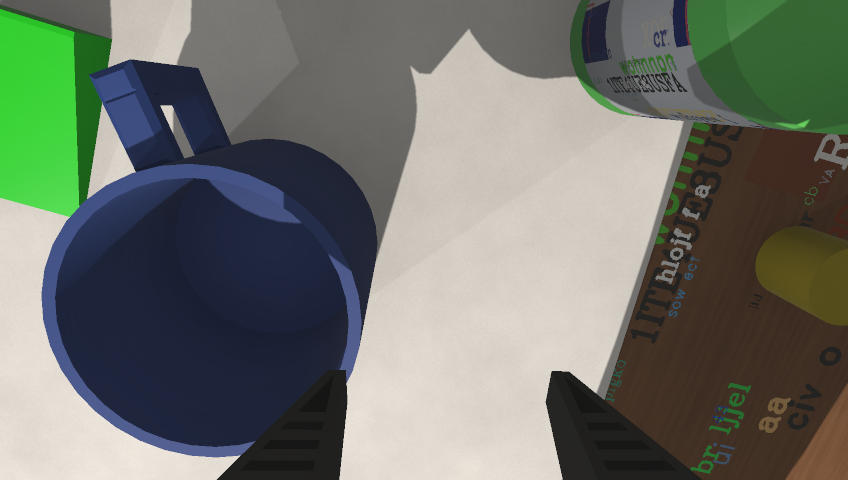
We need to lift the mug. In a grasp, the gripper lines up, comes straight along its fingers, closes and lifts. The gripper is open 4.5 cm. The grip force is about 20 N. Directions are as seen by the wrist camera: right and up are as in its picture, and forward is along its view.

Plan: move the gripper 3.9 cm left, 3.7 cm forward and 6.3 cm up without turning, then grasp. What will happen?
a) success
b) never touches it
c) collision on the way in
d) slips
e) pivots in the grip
c

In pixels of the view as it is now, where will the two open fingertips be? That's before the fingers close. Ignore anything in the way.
(228, 135) and (385, 138)

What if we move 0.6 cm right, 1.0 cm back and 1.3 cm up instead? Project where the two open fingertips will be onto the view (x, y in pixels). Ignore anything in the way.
(370, 334) and (590, 336)

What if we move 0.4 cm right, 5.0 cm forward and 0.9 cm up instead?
(381, 315) and (524, 316)
